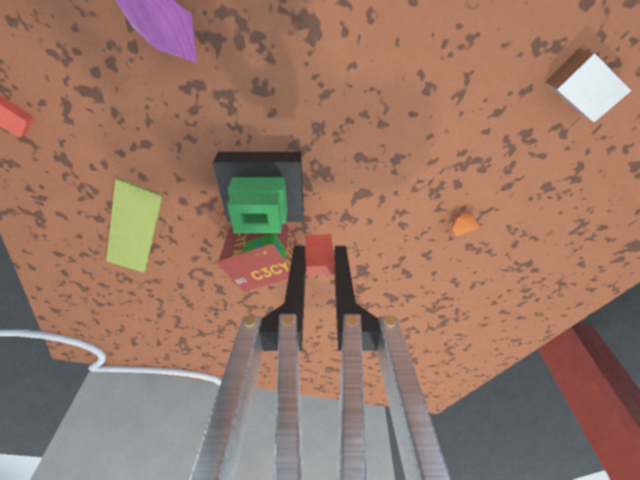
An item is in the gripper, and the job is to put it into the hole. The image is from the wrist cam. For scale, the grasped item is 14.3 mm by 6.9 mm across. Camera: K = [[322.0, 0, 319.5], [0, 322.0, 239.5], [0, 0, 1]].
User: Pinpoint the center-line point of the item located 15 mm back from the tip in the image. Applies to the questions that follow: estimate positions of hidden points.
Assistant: (319, 258)
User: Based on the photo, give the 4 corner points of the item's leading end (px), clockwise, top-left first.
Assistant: (305, 234), (331, 233), (330, 243), (305, 244)
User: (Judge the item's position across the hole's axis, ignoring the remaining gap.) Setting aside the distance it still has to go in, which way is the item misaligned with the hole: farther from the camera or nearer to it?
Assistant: Nearer
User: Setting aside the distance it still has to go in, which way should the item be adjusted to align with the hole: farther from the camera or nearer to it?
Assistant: Farther
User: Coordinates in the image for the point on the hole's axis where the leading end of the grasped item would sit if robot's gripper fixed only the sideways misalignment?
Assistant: (249, 242)
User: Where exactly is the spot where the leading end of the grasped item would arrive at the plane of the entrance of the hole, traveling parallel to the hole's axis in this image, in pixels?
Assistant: (318, 216)
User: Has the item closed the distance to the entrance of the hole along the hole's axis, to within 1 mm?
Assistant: no
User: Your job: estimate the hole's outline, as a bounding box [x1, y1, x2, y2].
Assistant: [241, 214, 268, 224]
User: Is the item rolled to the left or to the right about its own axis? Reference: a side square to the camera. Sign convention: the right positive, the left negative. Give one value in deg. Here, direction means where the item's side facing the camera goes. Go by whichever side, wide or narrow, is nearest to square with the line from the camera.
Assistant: 3
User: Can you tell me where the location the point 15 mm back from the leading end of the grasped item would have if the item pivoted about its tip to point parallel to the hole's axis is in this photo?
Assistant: (318, 258)
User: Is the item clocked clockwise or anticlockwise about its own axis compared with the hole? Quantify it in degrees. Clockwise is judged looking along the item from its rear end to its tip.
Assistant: 0°
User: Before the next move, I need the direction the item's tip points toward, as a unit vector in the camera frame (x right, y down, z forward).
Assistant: [-0.05, -0.67, 0.74]
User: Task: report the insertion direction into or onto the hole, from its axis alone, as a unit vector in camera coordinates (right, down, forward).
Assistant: [0.00, -0.67, 0.74]
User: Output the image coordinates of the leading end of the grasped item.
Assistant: (318, 238)
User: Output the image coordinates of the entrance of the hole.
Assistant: (254, 219)
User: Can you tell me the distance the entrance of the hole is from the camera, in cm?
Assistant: 19.9 cm
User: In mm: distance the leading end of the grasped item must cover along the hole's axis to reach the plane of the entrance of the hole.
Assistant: 20.4 mm
